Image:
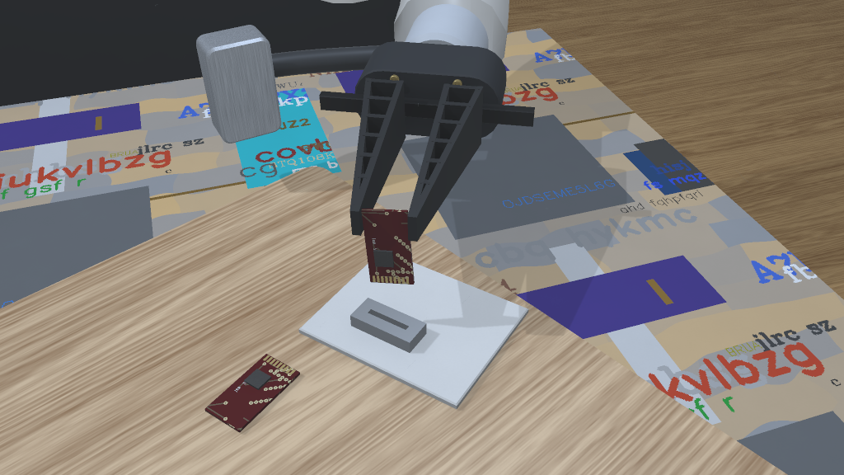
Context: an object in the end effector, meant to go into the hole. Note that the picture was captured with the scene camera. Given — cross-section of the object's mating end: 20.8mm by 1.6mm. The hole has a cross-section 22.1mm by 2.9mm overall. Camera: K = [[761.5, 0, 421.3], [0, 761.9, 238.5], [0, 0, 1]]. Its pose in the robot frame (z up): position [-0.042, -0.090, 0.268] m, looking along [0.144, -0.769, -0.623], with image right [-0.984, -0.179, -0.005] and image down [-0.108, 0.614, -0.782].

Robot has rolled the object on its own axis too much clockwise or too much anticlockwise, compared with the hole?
anticlockwise

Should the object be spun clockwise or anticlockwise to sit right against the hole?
clockwise

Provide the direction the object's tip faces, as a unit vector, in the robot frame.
[-0.08, 0.09, -0.99]

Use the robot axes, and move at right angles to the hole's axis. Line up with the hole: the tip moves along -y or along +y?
+y

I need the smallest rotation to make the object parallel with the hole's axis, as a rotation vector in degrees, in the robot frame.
[-5, -5, 0]

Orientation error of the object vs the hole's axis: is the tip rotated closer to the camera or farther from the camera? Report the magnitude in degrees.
6° closer

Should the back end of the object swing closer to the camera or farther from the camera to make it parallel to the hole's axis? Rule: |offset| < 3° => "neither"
closer

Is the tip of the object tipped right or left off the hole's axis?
right

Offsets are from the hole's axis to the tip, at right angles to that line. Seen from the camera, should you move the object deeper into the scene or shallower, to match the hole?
Shallower
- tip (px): (392, 282)
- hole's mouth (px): (388, 319)
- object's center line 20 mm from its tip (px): (388, 246)
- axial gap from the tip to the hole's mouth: 19.8 mm
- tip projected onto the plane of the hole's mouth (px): (393, 313)
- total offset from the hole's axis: 4.9 mm
